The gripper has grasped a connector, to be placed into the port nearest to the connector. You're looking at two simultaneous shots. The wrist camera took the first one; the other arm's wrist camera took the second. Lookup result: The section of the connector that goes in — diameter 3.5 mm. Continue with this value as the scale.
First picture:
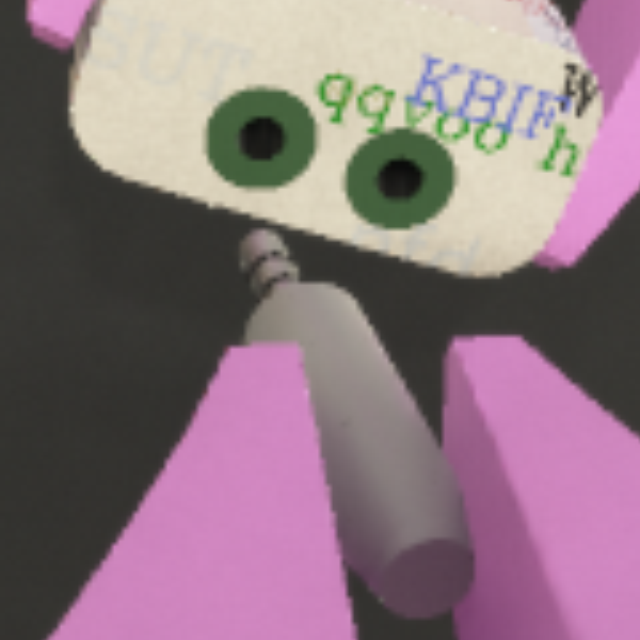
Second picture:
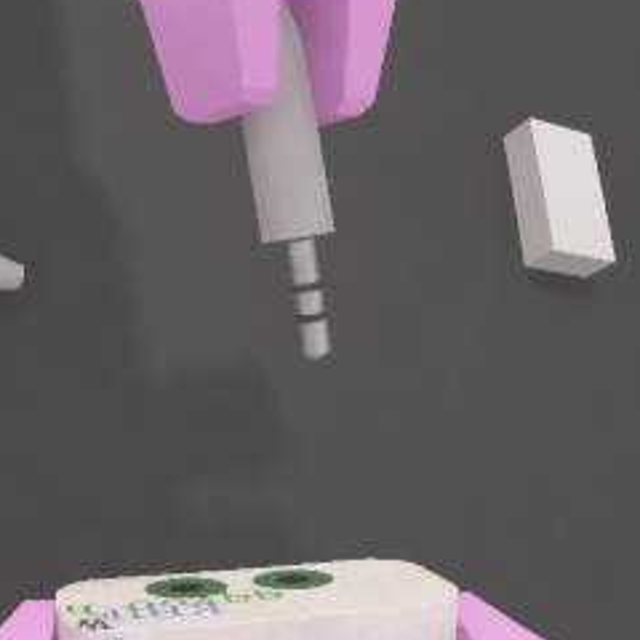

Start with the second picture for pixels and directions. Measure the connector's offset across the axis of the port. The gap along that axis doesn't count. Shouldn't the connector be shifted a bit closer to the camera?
No
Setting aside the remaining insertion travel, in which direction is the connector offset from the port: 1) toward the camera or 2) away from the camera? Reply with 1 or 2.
1
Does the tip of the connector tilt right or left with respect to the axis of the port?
right
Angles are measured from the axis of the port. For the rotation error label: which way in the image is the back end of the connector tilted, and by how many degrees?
Left, 7°
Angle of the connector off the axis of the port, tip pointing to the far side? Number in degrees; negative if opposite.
+7
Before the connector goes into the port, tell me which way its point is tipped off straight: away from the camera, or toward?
Away
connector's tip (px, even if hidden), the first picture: [259, 248]
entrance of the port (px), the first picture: [261, 139]
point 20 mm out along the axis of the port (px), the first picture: [276, 245]
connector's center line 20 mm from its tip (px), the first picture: [326, 379]
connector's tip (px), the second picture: [316, 357]
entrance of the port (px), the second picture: [292, 579]
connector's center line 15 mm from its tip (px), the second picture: [296, 228]
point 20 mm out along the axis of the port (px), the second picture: [289, 413]
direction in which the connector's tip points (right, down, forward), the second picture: [0.17, 0.98, 0.10]
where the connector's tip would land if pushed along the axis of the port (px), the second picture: [320, 582]
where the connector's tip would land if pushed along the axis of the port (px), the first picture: [241, 105]
